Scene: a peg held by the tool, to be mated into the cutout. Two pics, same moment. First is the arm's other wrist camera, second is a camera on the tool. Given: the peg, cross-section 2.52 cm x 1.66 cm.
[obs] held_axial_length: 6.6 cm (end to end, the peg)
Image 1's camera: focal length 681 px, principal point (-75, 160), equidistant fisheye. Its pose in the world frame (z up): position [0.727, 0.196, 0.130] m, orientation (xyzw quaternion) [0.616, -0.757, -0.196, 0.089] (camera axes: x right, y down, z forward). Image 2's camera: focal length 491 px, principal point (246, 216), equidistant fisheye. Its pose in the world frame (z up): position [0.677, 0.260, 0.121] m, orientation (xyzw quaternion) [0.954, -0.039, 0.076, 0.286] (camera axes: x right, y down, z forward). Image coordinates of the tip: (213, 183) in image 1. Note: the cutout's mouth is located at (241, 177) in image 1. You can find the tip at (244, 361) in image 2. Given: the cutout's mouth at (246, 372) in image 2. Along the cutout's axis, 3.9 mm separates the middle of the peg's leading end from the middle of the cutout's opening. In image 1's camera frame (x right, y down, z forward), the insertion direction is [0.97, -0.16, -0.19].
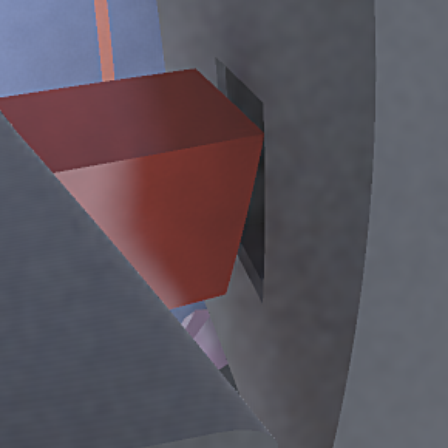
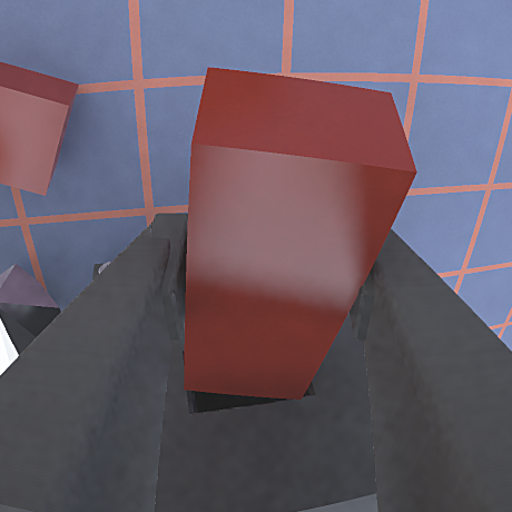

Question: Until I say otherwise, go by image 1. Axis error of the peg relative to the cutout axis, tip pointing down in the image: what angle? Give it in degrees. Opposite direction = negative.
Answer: -2
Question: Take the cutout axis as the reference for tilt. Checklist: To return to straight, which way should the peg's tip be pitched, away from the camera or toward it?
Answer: The tip should be pitched 16° toward the camera.
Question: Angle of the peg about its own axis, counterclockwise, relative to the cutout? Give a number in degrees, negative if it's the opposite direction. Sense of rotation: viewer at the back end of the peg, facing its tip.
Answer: -12
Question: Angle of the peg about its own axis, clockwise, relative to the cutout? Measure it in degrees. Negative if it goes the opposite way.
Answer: 12
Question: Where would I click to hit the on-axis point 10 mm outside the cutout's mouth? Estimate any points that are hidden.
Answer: (169, 190)
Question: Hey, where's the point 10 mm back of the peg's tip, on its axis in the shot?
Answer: (145, 197)
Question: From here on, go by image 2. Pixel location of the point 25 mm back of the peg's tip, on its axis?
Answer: (260, 300)
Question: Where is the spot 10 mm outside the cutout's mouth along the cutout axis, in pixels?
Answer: (244, 343)
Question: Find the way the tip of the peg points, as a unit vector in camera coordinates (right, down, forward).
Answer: [-0.11, 0.68, 0.73]
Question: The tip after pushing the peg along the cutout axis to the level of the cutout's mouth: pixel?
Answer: (245, 372)
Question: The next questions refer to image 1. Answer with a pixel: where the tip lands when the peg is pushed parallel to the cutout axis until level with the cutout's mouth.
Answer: (241, 177)
